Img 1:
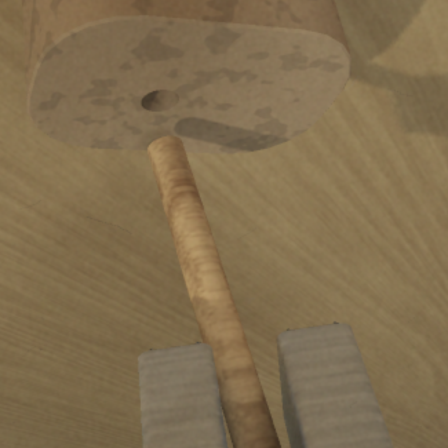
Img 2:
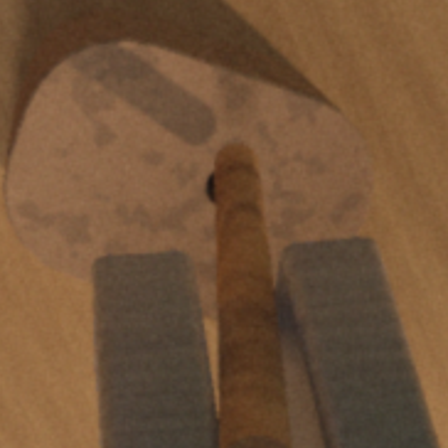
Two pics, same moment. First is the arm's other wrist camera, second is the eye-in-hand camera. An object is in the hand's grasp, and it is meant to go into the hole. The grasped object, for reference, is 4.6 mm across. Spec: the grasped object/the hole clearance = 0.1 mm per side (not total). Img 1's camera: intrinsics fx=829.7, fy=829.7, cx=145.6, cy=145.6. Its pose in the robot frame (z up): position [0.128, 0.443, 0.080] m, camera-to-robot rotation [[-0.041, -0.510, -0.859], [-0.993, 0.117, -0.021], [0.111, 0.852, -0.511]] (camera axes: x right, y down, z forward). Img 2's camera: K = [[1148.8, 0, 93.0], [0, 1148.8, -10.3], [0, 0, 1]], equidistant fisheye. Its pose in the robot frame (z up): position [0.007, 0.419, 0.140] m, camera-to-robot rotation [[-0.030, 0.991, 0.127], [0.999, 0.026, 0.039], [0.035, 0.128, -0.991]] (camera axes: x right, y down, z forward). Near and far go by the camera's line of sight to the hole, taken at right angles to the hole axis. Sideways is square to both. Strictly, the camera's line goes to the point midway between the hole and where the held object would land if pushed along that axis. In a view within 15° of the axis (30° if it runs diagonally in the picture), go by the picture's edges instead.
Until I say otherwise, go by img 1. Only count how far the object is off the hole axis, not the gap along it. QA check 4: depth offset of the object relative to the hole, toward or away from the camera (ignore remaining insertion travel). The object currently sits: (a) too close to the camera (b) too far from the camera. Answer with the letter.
b
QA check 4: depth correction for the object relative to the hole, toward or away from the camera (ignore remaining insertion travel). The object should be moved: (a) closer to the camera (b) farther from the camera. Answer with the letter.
a
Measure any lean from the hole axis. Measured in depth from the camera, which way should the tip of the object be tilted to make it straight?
Toward the camera
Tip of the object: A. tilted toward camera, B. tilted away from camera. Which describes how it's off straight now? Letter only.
B
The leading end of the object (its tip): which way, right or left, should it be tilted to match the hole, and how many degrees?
Right, 7°
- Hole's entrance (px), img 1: x=160, y=100
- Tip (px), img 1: x=164, y=147
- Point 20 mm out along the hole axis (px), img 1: x=181, y=248
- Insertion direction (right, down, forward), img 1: [-0.11, -0.85, 0.51]
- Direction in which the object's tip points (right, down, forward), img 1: [-0.23, -0.78, 0.58]
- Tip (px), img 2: x=236, y=164
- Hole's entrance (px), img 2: x=227, y=186
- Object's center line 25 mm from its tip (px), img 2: x=244, y=270
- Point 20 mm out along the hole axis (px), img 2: x=259, y=250
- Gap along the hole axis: 4 mm
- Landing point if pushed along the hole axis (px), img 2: x=229, y=152
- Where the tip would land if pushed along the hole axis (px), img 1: x=160, y=117
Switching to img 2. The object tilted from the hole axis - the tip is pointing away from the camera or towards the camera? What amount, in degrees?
1 degree towards
